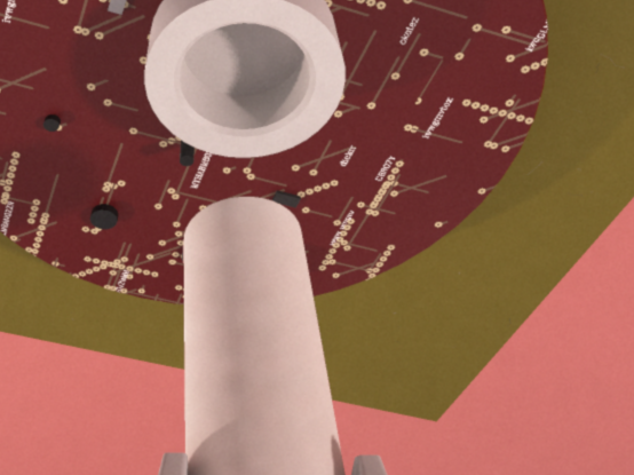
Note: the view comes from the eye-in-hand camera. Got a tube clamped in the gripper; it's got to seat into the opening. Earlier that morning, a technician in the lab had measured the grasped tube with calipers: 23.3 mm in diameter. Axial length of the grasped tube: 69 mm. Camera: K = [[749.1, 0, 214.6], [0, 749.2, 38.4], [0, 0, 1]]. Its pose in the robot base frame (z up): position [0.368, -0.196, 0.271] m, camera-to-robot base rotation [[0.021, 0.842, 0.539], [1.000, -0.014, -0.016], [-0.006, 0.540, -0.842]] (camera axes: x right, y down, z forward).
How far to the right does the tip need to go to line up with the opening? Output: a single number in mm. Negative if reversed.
1.7

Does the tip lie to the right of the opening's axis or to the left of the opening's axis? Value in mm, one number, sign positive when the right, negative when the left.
-1.7

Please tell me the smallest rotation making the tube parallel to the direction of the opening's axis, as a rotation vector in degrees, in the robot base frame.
[3, 0, 0]

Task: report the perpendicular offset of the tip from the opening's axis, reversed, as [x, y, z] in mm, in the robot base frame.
[-22.1, 1.0, 0.0]

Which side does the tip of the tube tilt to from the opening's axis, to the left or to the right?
Left

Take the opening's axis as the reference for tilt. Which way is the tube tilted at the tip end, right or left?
Left

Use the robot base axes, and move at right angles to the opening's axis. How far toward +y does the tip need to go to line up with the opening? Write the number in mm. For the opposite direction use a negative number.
1.0

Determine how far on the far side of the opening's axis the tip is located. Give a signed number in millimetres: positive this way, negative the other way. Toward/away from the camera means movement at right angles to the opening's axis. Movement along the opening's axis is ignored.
22.0

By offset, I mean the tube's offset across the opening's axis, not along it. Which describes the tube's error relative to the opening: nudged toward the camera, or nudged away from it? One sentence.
It's nudged away from the camera.

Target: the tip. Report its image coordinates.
(242, 239)

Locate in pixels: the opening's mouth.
(244, 81)

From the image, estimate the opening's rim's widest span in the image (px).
131

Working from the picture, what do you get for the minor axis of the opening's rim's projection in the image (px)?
106

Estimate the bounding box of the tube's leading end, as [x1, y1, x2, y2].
[184, 197, 301, 278]

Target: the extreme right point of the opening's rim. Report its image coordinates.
(310, 79)

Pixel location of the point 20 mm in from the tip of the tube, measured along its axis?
(250, 326)

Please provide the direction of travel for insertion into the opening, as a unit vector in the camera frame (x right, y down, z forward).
[0.01, -0.54, 0.84]

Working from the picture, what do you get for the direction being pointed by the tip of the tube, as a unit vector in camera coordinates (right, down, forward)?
[-0.04, -0.54, 0.84]

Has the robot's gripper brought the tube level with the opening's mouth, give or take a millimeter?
No

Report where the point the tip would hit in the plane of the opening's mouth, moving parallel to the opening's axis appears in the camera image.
(240, 162)
